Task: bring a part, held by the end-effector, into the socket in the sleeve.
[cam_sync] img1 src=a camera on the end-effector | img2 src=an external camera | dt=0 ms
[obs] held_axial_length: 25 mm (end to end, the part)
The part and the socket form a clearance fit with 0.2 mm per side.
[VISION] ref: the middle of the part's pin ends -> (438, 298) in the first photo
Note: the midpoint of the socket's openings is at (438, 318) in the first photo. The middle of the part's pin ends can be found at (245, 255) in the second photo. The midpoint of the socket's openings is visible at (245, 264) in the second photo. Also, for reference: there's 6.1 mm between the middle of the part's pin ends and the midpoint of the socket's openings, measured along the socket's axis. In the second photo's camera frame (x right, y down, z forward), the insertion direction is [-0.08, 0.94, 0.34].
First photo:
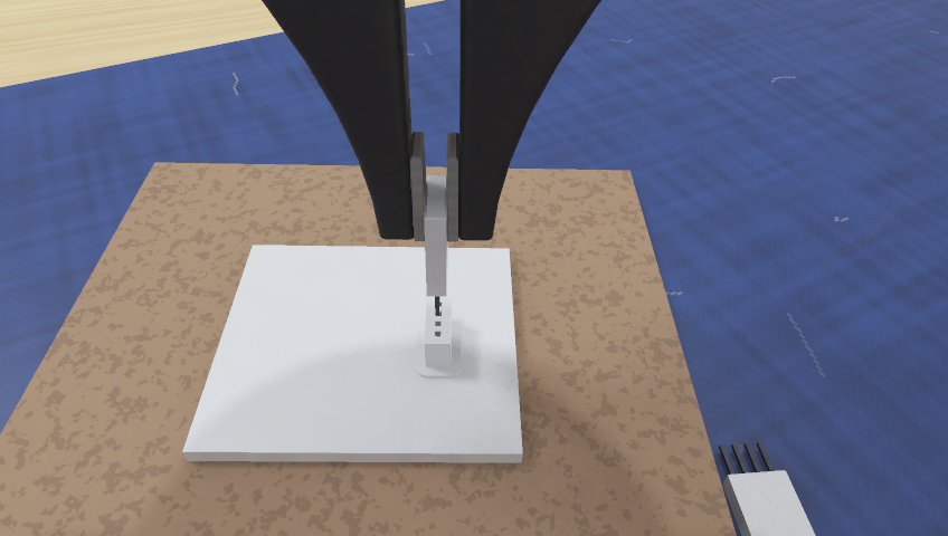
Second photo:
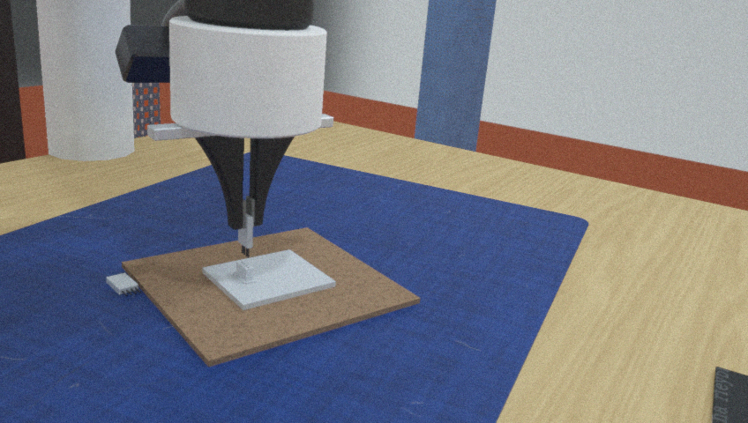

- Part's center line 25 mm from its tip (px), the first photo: (436, 197)
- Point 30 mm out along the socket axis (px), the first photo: (435, 201)
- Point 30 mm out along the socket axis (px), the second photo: (245, 217)
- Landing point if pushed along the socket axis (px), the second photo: (245, 264)
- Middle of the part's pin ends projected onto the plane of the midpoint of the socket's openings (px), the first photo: (438, 318)
